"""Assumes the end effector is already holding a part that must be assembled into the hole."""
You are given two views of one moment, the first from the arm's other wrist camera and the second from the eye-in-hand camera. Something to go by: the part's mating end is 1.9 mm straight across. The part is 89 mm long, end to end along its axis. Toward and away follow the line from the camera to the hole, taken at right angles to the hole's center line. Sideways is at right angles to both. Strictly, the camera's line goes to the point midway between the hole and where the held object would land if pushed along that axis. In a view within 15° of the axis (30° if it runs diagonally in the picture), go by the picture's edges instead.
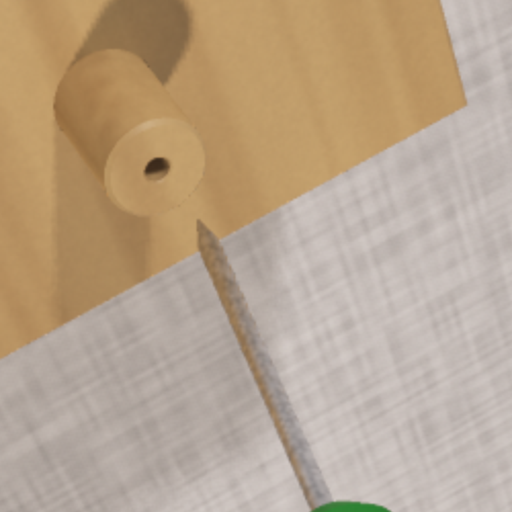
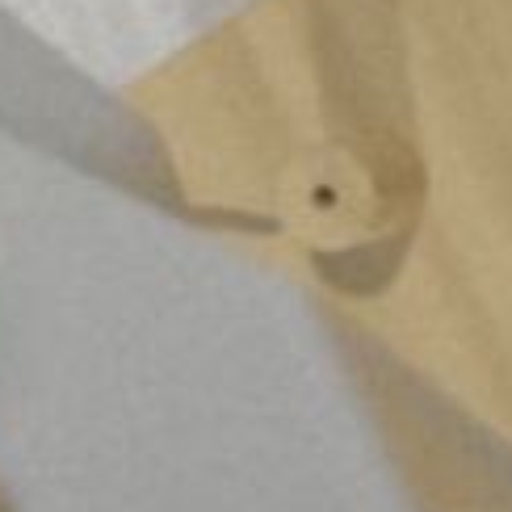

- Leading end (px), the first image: [198, 220]
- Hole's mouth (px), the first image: [158, 170]
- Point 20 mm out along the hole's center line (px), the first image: [258, 306]
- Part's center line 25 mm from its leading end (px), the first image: [299, 452]
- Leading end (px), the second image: [281, 228]
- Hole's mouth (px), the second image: [322, 197]
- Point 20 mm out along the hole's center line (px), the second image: [212, 225]
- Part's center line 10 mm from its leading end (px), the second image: [233, 221]
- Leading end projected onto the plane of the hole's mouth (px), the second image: [333, 214]
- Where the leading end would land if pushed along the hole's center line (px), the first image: [150, 155]
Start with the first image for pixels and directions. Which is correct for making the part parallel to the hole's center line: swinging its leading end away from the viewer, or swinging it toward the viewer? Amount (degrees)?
Away, 5 degrees
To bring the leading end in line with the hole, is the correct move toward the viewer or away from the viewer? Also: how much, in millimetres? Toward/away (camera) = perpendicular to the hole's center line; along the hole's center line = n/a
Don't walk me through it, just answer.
Away, 1.7 mm
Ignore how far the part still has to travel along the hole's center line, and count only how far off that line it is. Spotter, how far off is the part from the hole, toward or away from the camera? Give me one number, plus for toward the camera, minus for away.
+1.7 mm
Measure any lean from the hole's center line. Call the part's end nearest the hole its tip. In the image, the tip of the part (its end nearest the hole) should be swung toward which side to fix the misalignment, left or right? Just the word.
left
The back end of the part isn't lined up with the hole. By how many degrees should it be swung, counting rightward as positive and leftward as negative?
+10°
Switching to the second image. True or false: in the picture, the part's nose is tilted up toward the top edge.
False
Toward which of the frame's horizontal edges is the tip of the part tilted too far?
Toward the bottom edge
